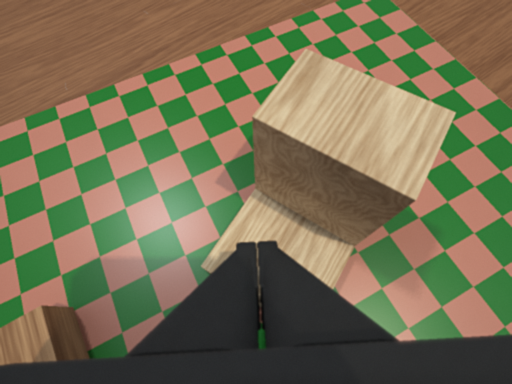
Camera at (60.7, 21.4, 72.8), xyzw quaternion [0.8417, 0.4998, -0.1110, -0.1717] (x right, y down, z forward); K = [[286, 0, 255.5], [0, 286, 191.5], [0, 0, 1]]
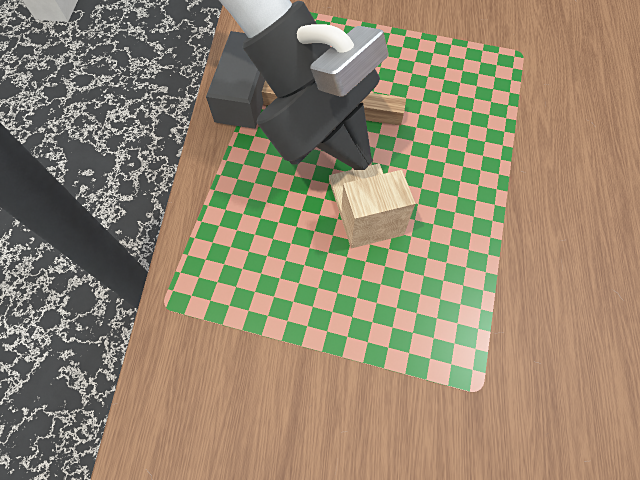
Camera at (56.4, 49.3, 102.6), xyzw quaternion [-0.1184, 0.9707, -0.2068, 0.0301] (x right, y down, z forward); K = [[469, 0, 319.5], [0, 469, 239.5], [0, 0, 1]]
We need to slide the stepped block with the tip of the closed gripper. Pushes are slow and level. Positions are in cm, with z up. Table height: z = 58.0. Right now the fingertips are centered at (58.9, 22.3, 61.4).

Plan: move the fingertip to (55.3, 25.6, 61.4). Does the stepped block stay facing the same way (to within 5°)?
No.

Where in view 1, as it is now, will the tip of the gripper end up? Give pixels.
(283, 154)

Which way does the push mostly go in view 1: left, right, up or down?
up

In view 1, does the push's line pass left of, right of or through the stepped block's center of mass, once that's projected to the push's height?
Left of it
